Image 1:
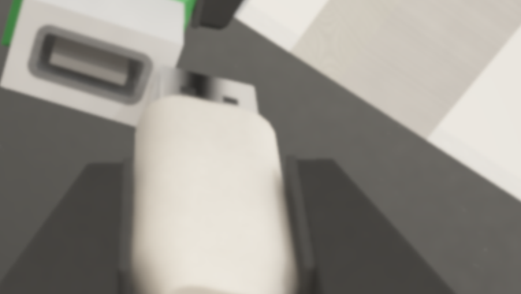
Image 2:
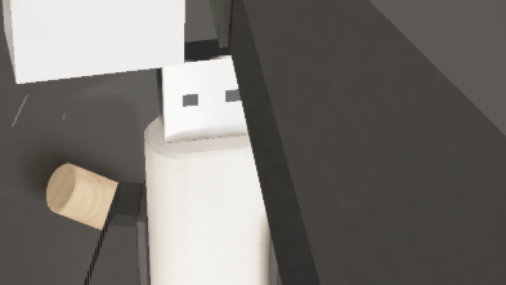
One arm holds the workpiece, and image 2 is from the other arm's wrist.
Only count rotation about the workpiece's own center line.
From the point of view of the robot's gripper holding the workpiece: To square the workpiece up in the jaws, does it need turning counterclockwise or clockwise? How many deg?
Counterclockwise, 16 degrees
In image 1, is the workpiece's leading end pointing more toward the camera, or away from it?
Away
